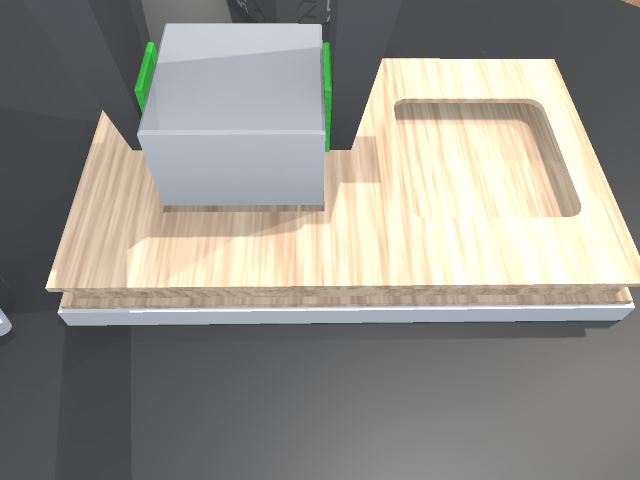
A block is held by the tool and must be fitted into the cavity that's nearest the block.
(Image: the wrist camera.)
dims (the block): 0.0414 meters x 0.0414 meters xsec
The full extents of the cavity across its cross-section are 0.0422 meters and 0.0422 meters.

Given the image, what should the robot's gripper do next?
It's lined up and straight, so guide it straight in.
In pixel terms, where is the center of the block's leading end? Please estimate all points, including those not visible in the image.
[248, 149]
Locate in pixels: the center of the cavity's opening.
[248, 153]
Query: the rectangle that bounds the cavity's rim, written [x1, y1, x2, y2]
[163, 103, 324, 212]
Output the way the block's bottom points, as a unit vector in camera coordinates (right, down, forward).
[-0.01, 0.57, 0.82]
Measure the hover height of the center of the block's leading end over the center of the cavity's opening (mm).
1.3 mm
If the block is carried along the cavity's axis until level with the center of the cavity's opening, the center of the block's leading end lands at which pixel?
[248, 152]
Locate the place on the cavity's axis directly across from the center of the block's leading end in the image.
[248, 150]
